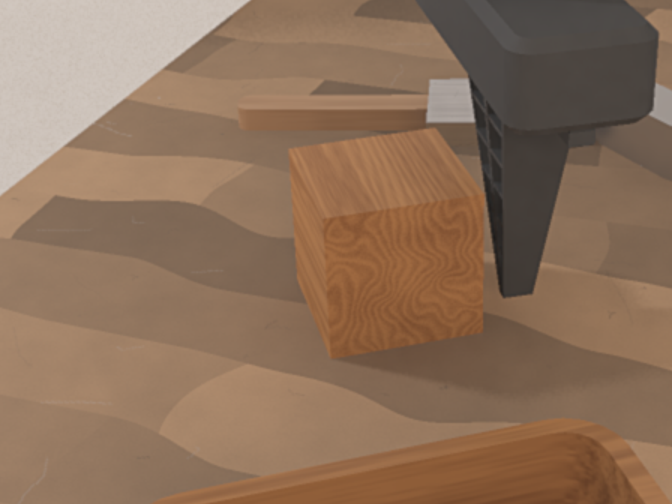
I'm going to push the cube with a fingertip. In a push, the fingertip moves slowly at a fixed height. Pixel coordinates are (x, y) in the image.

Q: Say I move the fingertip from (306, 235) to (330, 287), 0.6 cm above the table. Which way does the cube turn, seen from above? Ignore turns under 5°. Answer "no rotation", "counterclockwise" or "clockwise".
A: counterclockwise
